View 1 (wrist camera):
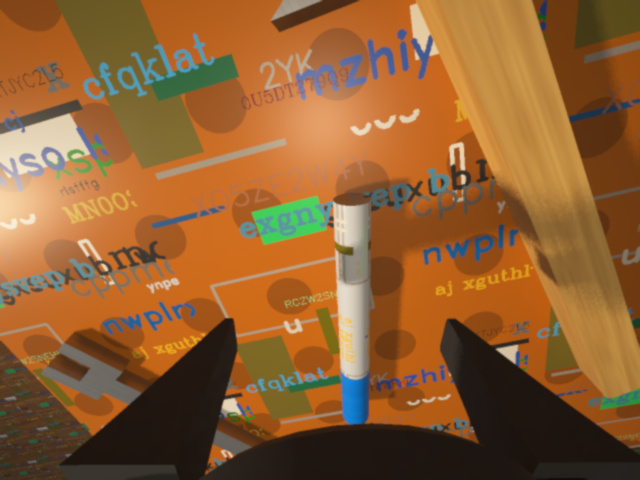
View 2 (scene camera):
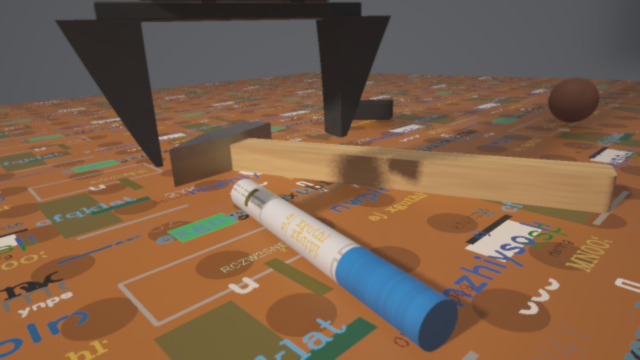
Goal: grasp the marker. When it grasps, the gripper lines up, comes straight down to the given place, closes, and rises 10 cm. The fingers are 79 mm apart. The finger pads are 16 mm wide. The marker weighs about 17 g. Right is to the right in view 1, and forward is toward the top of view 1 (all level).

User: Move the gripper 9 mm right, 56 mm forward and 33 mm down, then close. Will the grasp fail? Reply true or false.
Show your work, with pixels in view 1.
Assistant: Open fingertips: [259, 164] and [460, 165]
Their height above the table: 10 mm
Way in: clear.
Between the pads: nothing. They close 6 mm to the side of it.
Answer: true
